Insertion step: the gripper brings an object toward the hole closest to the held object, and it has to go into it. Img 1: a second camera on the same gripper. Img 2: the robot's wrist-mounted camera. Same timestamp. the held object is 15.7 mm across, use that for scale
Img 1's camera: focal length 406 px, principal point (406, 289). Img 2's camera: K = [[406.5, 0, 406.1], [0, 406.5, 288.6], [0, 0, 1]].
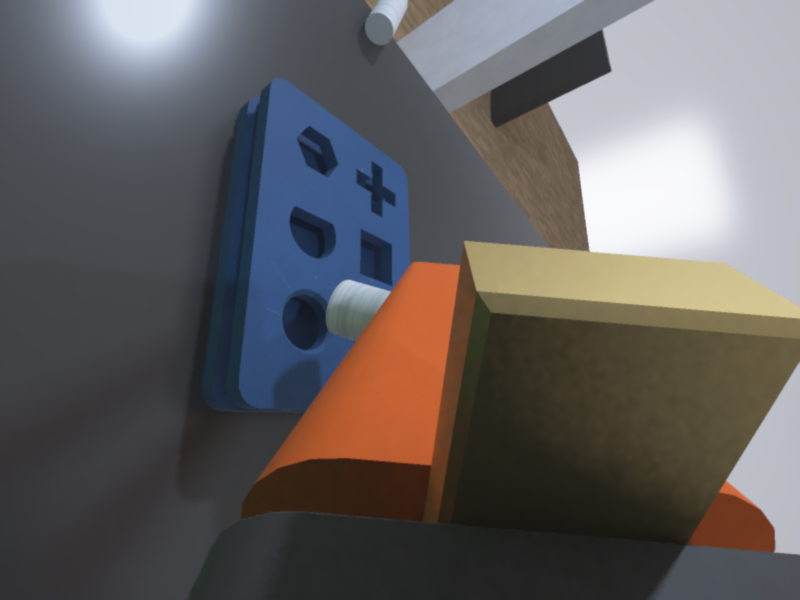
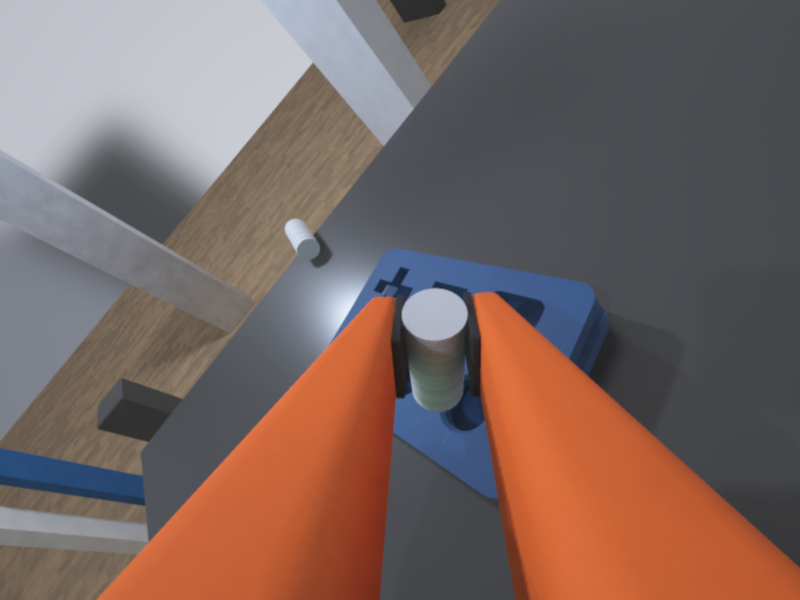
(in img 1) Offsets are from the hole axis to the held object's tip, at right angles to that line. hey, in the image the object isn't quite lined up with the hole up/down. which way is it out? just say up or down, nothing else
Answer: up

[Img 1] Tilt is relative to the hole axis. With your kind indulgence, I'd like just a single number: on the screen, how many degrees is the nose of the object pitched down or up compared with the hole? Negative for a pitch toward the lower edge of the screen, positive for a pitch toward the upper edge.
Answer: +28°

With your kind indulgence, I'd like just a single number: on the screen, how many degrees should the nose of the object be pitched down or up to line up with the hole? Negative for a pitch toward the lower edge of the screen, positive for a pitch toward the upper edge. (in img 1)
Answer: -28°

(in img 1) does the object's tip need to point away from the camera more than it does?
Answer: yes

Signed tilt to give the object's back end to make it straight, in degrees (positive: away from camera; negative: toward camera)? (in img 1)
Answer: -12°
